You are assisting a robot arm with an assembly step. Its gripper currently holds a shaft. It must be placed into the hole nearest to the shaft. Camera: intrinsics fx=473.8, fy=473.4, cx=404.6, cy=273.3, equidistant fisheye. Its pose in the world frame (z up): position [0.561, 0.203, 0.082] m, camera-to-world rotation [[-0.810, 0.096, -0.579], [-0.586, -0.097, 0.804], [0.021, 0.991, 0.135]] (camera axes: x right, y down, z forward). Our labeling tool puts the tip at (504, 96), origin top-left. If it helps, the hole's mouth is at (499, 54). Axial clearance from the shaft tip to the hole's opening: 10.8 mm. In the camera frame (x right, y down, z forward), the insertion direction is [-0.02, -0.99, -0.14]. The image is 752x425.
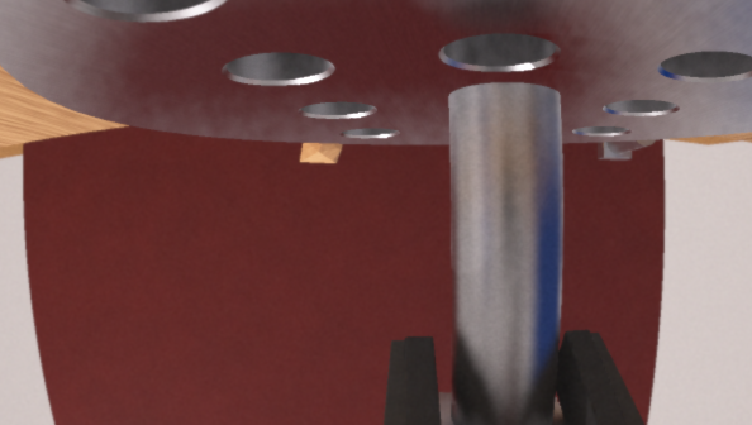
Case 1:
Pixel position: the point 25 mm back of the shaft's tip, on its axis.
(507, 213)
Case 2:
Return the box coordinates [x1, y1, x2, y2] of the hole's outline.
[443, 35, 556, 70]
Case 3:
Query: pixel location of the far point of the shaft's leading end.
(504, 107)
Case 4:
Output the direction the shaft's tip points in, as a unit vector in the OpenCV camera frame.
[-0.02, -0.99, -0.14]
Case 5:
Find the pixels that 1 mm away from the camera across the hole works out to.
1.4
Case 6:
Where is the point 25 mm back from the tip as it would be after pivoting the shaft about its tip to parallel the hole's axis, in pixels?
(507, 213)
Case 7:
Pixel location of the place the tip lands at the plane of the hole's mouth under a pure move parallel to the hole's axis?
(501, 49)
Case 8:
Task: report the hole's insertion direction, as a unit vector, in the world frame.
[0.00, 0.00, -1.00]
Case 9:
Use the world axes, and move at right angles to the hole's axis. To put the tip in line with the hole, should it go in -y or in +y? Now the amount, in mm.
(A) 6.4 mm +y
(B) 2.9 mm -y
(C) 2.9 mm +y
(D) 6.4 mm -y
C
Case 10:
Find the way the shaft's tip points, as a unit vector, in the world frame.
[0.00, 0.00, -1.00]
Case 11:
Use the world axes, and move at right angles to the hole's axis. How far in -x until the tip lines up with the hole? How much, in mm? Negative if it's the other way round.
2.5
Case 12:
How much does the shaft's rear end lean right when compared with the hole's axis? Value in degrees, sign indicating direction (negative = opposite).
-0.2
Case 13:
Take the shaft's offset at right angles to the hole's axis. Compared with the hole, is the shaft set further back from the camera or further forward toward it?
Further forward
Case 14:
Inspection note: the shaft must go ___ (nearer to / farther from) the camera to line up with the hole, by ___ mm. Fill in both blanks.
Farther from, 3.8 mm
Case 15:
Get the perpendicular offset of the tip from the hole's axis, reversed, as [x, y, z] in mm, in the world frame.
[-2.5, 2.9, 0.0]
